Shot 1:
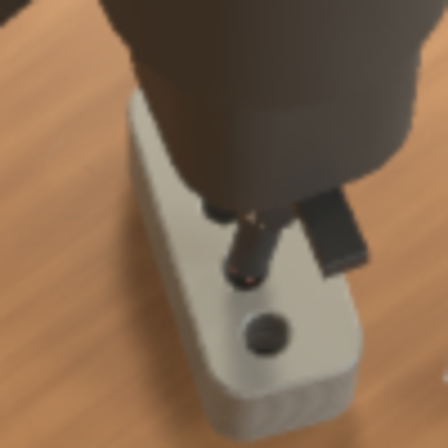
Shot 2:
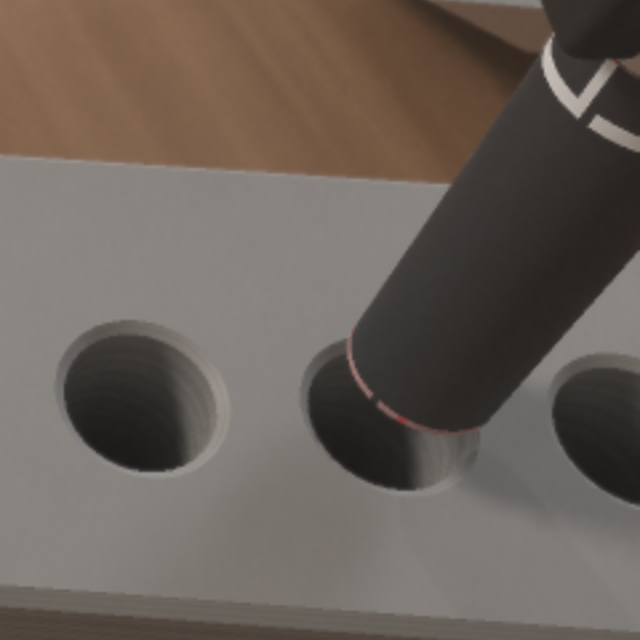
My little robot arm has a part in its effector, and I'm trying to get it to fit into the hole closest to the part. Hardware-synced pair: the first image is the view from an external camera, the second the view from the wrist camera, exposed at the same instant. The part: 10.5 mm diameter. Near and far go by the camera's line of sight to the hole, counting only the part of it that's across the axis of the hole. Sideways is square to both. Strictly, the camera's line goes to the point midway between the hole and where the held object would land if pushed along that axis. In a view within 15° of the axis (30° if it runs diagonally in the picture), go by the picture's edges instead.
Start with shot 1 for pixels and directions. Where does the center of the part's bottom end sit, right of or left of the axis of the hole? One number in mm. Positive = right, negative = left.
0.8
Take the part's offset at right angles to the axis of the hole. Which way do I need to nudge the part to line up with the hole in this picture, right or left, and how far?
Left, 0.8 mm
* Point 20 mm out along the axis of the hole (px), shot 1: (248, 229)
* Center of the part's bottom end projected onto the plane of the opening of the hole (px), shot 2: (393, 405)
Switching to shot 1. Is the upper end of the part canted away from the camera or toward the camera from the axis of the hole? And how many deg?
1 degree toward
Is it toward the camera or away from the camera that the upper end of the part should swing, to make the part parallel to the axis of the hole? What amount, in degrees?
1 degree away
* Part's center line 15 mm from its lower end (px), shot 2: (521, 242)
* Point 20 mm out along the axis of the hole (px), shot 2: (506, 268)
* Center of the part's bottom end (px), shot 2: (420, 372)
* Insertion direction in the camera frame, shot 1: [0.04, 0.28, 0.96]
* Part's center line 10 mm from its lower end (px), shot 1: (255, 241)
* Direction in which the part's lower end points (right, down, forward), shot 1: [-0.06, 0.24, 0.97]
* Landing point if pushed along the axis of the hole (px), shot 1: (248, 268)
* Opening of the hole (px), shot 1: (245, 267)
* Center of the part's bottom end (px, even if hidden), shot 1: (249, 259)
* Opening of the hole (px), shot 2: (388, 413)
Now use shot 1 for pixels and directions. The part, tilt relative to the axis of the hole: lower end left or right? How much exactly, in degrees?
6 degrees left
